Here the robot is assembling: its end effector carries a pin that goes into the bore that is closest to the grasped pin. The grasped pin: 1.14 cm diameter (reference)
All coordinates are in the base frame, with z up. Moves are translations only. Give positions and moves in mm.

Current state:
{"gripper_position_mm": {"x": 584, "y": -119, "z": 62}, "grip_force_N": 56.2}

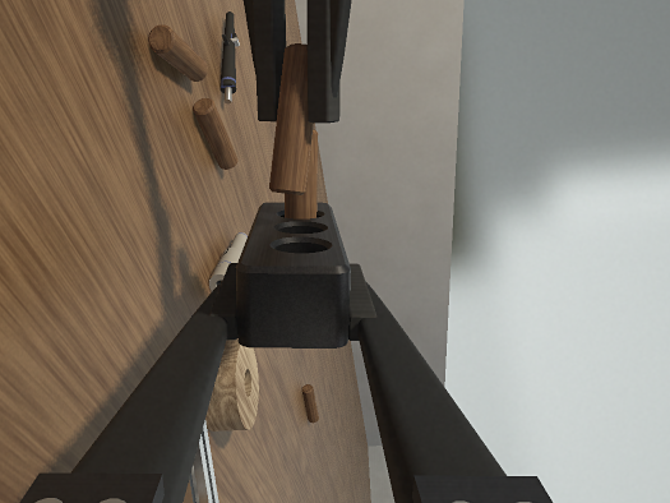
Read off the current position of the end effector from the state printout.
{"x": 584, "y": -119, "z": 62}
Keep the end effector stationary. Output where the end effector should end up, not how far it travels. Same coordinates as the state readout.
{"x": 584, "y": -119, "z": 62}
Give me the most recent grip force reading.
56.2 N
